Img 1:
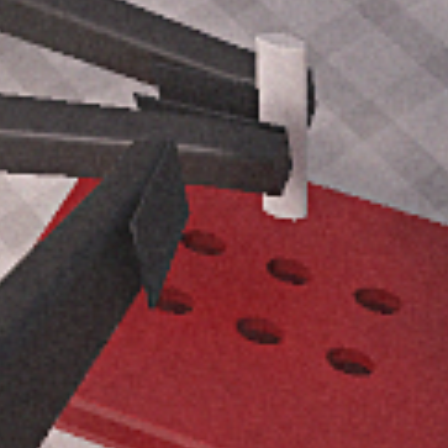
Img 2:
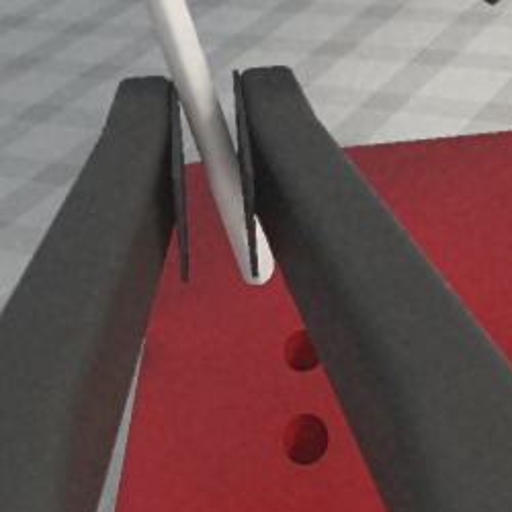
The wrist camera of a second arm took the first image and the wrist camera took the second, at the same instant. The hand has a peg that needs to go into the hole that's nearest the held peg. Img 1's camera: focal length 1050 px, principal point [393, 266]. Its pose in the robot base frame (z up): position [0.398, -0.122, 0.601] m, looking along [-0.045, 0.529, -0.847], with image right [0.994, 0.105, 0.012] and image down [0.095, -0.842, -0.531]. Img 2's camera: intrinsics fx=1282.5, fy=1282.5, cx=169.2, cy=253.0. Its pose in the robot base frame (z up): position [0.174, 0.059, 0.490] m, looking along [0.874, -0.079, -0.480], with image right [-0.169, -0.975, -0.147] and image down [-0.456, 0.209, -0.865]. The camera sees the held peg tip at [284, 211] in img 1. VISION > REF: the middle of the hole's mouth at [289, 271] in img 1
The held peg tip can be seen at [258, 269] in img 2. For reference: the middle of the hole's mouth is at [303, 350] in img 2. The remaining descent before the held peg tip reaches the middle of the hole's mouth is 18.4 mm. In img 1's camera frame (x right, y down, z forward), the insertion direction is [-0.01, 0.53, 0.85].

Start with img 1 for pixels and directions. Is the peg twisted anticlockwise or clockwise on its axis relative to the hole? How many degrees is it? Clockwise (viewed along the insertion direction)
Anticlockwise, 4.8°
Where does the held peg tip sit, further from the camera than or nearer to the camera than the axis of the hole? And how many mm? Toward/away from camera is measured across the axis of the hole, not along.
Further, 6.3 mm
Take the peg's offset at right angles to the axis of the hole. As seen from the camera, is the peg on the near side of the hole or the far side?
far
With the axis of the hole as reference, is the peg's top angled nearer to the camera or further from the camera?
Further
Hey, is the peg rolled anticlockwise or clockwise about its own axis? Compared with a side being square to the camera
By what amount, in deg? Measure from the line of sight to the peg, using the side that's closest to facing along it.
Clockwise, 19.9°
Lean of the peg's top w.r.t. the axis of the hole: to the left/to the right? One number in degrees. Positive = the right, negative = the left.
4.6
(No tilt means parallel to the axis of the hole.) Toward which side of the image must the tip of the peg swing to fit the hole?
Right
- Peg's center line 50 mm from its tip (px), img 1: [282, 50]
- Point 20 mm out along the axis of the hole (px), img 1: [283, 228]
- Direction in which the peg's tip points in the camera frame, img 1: [-0.07, 0.66, 0.74]
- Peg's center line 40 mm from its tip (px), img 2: [183, 54]
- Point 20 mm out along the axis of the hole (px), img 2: [292, 251]
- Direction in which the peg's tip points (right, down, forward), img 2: [0.32, 0.83, 0.46]
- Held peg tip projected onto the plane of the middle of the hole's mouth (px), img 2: [270, 360]
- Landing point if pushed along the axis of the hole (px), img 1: [289, 251]
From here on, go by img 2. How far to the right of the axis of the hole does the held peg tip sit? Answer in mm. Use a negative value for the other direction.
-6.0
